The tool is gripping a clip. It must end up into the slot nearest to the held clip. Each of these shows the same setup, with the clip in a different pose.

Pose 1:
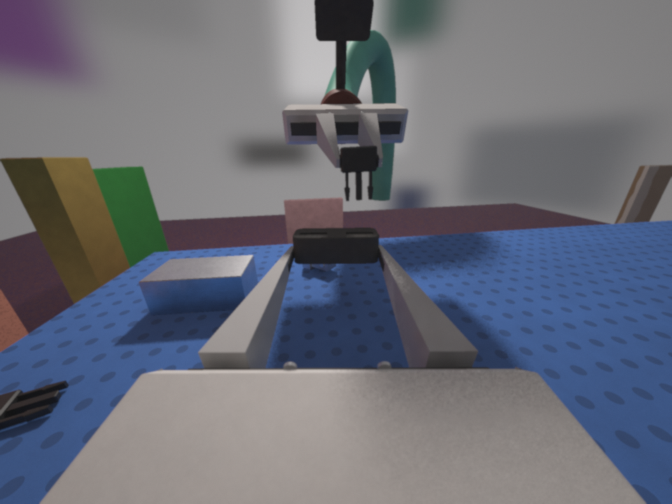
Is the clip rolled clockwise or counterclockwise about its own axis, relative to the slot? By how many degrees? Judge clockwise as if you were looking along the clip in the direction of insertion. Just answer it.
Counterclockwise, 2 deg
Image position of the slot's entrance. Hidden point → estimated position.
(359,233)
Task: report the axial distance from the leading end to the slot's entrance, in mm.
26.9 mm

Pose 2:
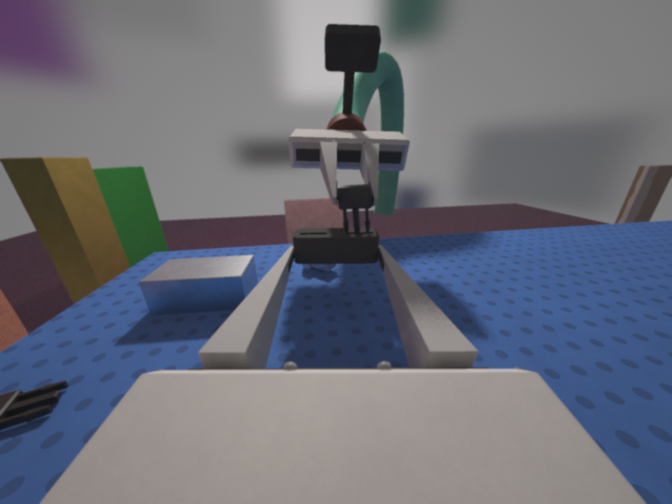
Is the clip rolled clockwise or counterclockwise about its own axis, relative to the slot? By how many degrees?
Clockwise, 16 deg
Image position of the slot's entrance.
(359,233)
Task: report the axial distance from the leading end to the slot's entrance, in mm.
1.8 mm

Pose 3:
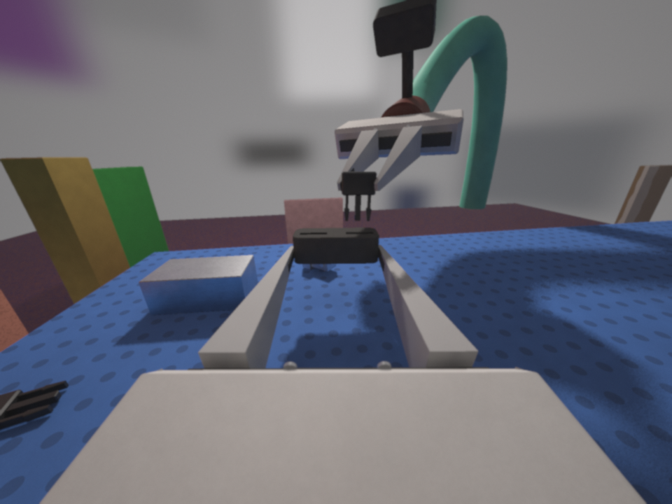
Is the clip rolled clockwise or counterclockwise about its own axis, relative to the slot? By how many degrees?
Counterclockwise, 2 deg
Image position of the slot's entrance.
(359,233)
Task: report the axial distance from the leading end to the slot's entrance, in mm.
10.4 mm
